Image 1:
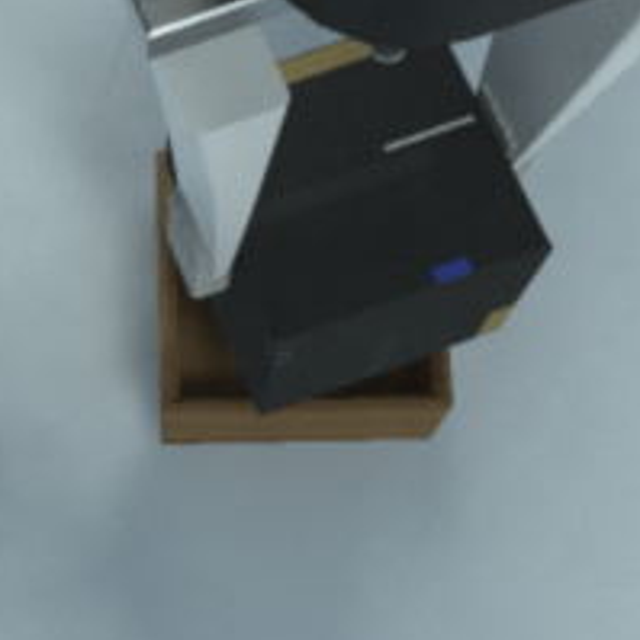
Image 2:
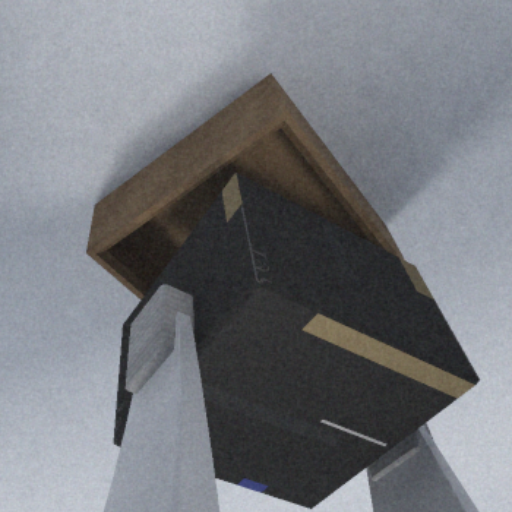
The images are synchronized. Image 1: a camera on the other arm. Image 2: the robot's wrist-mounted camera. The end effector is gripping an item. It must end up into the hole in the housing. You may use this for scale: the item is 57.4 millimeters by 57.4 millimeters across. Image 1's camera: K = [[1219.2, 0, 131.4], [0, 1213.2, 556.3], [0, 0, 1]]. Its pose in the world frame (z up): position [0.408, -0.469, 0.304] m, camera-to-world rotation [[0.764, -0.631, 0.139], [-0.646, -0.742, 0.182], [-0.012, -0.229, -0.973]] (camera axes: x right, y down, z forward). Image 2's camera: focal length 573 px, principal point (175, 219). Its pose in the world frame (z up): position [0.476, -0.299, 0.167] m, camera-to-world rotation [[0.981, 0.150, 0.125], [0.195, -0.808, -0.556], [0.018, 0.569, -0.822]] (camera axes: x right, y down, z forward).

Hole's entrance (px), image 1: (301, 274)
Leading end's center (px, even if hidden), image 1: (328, 264)
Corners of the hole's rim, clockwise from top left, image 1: (173, 165), (417, 160), (435, 389), (179, 394)
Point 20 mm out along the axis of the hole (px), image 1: (312, 232)
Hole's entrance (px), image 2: (252, 264)
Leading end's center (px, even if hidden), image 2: (263, 293)
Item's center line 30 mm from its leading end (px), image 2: (282, 381)
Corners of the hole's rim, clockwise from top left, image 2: (105, 254), (282, 131), (394, 273), (230, 363)
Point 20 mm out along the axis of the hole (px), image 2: (263, 314)
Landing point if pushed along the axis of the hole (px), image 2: (260, 277)
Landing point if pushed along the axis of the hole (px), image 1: (324, 278)
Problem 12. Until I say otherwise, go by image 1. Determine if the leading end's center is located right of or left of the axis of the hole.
Right
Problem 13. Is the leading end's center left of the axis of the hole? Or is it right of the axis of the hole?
Right
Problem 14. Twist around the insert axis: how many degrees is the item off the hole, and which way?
20°, counterclockwise
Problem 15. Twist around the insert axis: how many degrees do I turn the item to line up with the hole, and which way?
20°, clockwise
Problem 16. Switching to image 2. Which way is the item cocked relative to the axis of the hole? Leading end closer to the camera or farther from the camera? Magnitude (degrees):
0°
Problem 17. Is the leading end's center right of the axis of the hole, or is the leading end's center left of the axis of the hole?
Right
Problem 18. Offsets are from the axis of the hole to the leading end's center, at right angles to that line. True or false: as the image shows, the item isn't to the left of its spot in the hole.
True
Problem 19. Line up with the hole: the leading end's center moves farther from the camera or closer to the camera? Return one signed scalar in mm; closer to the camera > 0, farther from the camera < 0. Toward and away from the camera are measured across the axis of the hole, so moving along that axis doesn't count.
5.3
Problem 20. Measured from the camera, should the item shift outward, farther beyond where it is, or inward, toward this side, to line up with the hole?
Inward
